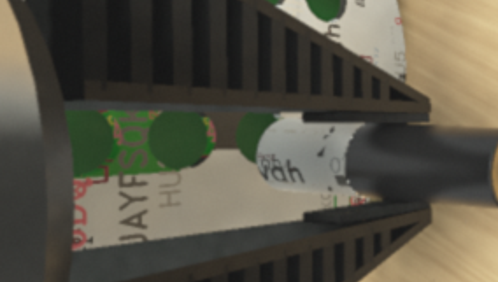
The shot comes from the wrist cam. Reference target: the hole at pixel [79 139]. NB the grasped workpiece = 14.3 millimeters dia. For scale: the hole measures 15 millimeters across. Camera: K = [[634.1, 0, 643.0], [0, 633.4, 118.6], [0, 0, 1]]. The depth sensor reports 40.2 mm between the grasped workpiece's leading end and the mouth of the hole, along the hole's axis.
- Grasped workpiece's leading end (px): (287, 154)
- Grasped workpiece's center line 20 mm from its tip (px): (370, 159)
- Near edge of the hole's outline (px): (32, 139)
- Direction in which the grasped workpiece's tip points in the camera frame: [-0.95, -0.03, 0.30]
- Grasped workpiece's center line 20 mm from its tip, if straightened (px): (365, 154)
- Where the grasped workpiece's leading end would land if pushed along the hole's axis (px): (154, 154)
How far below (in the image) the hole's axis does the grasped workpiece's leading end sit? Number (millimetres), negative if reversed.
3.2
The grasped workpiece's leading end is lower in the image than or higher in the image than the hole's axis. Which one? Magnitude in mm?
3.2 mm lower
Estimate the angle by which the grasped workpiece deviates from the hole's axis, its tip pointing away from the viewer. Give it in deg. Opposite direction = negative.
-4
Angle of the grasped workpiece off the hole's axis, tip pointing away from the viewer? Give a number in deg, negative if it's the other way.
-4
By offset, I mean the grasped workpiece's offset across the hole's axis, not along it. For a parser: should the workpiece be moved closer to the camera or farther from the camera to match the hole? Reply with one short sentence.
It should be moved closer to the camera.
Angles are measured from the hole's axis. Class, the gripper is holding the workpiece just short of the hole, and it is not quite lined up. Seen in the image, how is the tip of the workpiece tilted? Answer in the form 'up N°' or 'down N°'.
up 3°
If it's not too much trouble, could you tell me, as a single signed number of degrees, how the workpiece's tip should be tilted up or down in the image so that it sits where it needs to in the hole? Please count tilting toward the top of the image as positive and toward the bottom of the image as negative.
-3°
